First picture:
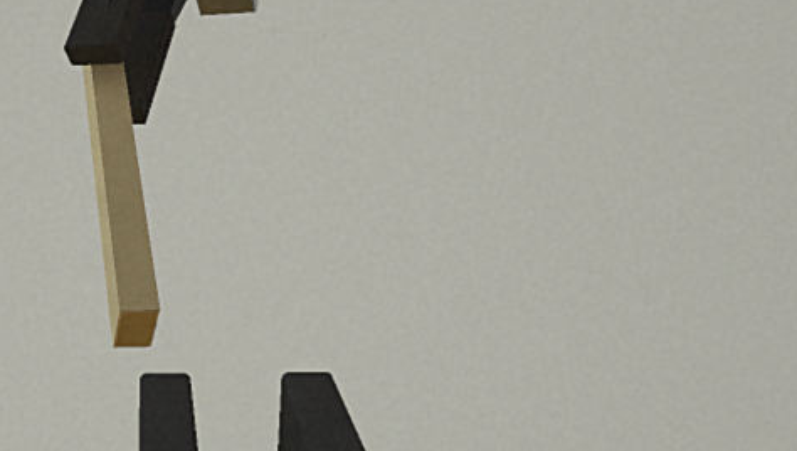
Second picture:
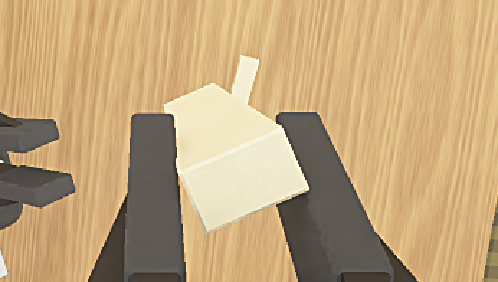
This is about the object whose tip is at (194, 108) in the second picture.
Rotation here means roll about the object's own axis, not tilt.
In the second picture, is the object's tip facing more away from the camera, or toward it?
away
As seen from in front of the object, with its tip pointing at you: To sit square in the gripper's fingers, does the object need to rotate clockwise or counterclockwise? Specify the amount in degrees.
counterclockwise, 23 degrees
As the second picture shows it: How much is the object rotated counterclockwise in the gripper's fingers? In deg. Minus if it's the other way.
+23
